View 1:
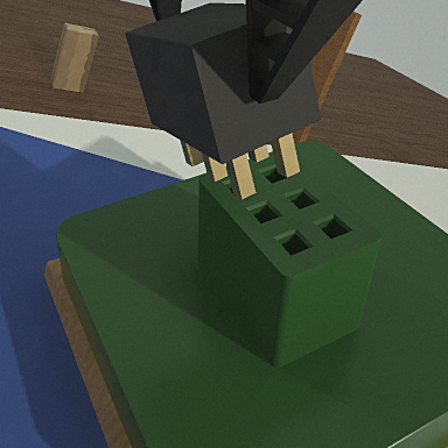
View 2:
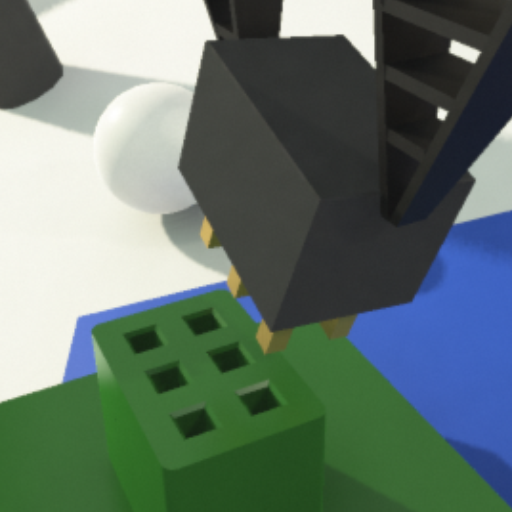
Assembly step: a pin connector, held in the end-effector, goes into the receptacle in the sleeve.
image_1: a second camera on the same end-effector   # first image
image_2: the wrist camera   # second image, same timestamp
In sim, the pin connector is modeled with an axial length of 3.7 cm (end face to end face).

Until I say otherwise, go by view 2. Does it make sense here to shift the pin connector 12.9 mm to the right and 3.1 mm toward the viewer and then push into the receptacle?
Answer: No. That move goes the wrong way. Tilt the pin connector's rear end 13 degrees to the left and 12 degrees away from the viewer, pivoting on its leading end. Shift the pin connector 12.9 mm to the left and 3.1 mm toward the viewer. Then slide it straight in.
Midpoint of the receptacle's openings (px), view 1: (283,204)
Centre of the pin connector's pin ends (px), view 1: (238,166)
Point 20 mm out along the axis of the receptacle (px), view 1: (290,142)
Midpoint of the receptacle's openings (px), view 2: (200,366)
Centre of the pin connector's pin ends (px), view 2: (271,283)
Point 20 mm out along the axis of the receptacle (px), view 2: (194,273)
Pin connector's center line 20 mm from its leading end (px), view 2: (301,196)
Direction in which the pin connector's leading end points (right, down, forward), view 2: [-0.20, 0.73, 0.65]
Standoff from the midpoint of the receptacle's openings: 15.3 mm
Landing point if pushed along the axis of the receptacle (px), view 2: (271,353)
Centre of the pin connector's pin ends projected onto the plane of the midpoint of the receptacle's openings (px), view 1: (235,214)
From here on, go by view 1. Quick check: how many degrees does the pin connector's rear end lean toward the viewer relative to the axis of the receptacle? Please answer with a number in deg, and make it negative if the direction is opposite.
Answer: -9
